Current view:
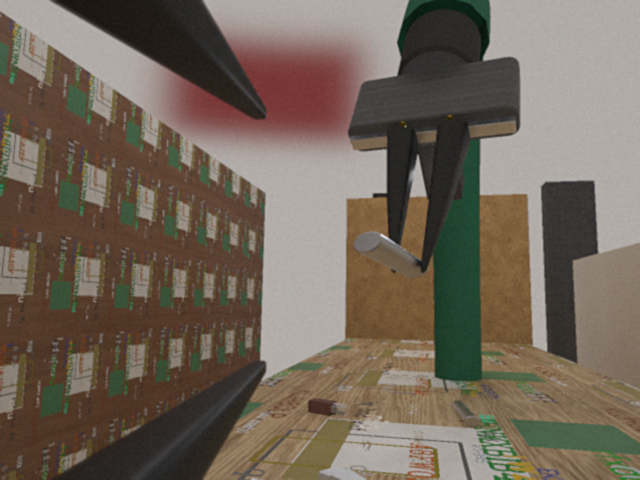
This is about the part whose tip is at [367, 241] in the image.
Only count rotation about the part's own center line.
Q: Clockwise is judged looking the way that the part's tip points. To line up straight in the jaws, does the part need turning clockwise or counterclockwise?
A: counterclockwise
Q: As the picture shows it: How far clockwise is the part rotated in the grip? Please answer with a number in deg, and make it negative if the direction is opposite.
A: -15
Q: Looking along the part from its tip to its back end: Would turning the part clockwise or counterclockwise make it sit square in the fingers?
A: clockwise
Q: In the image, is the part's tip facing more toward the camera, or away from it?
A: toward
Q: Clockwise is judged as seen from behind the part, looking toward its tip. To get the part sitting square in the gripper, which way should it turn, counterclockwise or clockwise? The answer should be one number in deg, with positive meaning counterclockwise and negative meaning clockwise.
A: 15
